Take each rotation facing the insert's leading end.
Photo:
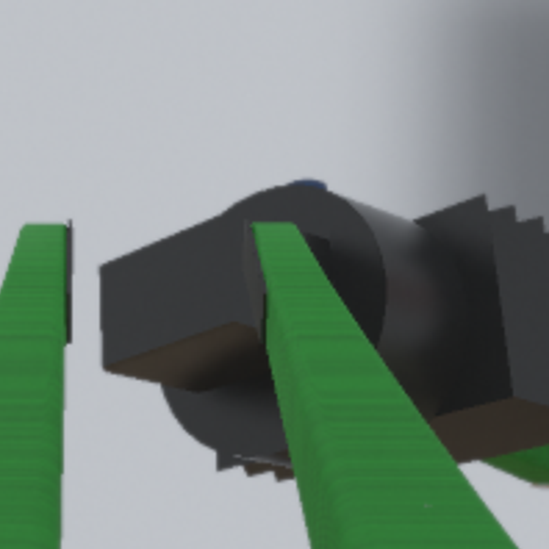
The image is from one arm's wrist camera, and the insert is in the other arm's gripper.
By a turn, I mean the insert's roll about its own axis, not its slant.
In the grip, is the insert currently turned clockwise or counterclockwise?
counterclockwise
